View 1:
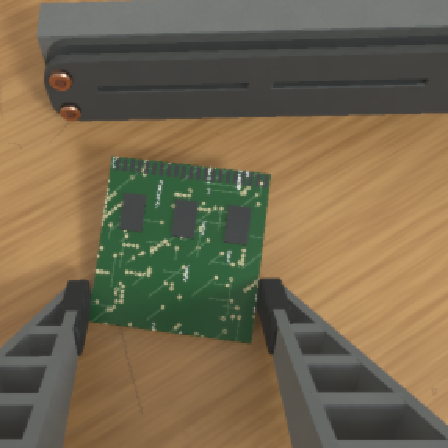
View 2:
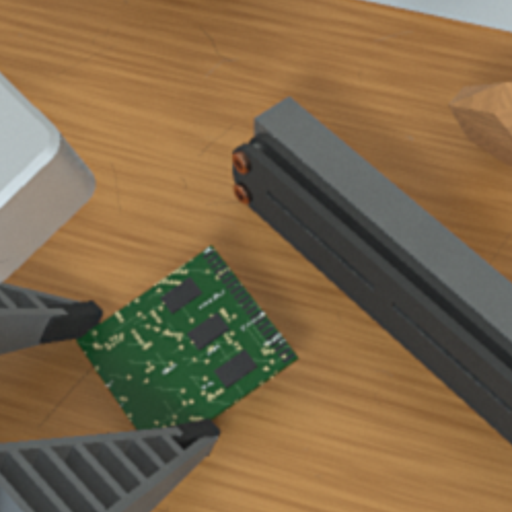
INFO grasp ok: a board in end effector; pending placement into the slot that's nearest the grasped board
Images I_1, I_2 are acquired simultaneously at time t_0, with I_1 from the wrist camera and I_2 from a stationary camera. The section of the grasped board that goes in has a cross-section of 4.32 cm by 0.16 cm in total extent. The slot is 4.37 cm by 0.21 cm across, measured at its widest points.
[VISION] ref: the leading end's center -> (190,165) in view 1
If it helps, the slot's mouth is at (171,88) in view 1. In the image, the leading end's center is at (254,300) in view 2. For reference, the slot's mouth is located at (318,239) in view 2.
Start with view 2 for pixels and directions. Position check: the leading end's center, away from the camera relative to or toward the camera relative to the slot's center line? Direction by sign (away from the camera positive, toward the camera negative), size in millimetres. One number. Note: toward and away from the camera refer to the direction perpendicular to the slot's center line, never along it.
-2.6
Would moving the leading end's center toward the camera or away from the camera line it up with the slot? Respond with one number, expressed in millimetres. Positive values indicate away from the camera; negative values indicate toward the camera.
2.6
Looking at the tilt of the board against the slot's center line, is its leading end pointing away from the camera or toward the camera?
toward
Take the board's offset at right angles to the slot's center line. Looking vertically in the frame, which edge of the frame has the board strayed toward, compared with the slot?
The bottom edge
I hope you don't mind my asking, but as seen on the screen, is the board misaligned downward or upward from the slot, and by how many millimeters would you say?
Downward, 4.1 mm
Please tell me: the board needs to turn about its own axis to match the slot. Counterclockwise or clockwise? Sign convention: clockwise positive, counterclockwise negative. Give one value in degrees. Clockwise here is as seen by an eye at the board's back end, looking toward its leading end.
0
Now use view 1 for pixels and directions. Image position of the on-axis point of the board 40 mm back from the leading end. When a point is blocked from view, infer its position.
(171,312)
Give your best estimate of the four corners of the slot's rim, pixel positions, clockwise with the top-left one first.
(96,87), (247,83), (246,89), (97,92)
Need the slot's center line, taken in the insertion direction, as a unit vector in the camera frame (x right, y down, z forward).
[0.00, -0.93, 0.36]
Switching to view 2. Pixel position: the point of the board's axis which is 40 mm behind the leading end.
(131,387)
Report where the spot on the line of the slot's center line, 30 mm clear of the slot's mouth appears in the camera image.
(233,296)
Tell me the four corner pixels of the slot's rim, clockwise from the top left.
(266,190), (373,285), (373,290), (266,195)
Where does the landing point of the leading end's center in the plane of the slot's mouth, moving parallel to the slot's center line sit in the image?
(330,249)
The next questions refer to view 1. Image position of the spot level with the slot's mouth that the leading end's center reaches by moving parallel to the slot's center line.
(188,87)
